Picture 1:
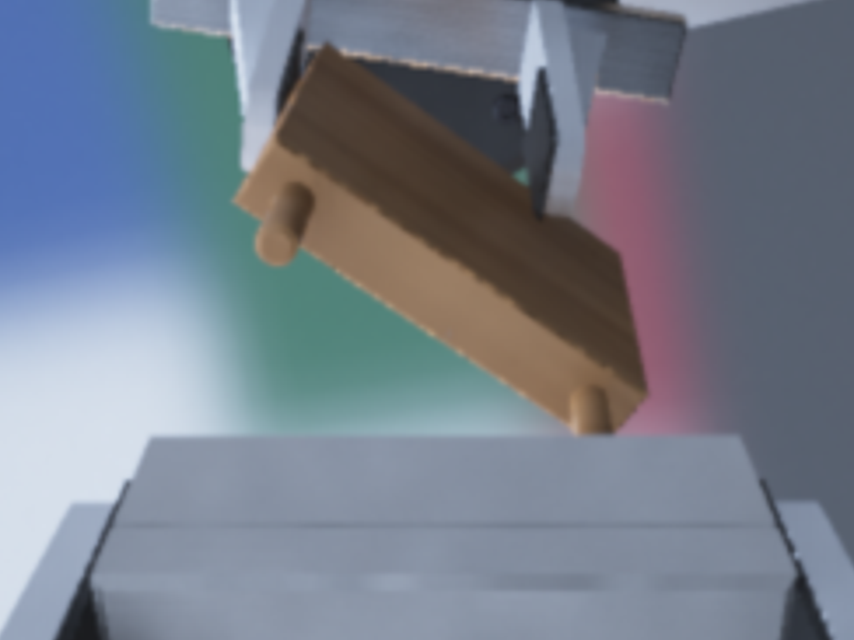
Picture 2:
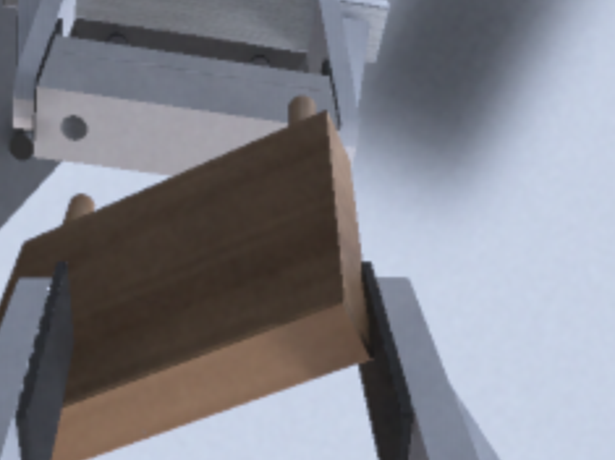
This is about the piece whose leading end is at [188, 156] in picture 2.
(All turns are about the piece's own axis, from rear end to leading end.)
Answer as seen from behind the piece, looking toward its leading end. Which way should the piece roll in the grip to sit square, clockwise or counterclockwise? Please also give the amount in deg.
27° clockwise
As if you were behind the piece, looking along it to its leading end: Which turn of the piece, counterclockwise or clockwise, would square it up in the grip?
Clockwise
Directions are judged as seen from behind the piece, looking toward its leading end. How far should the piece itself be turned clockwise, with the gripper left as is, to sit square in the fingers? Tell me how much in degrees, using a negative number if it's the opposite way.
27
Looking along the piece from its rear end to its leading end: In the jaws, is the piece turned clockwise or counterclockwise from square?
Counterclockwise
